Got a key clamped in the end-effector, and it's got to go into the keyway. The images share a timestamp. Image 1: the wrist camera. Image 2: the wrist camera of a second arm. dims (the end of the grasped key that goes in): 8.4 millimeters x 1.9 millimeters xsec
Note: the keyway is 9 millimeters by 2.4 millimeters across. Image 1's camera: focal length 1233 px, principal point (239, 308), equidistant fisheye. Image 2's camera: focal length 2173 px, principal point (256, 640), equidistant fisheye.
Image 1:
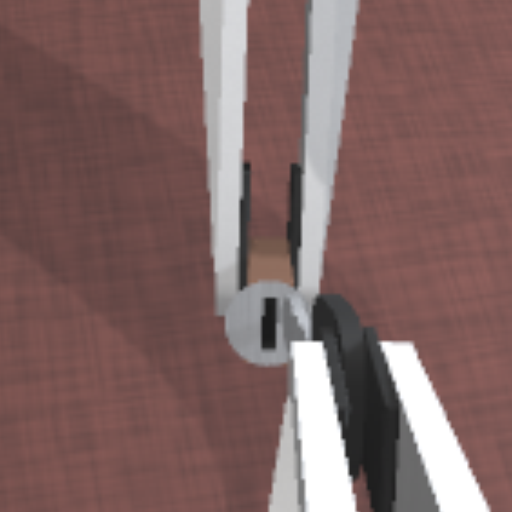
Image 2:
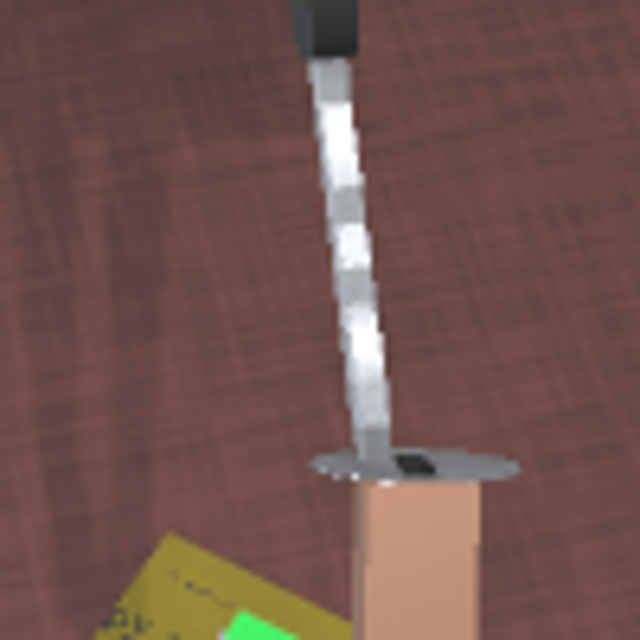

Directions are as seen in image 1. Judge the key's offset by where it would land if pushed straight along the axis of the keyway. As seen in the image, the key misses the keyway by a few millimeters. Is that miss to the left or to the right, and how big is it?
To the right, 3.1 mm
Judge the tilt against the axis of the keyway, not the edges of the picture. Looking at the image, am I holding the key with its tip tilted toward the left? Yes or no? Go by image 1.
Yes
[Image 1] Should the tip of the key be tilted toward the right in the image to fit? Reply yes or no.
yes
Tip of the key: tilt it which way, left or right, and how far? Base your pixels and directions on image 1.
8° to the right
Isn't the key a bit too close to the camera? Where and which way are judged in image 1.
Yes
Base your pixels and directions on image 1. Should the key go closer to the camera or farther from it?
Farther
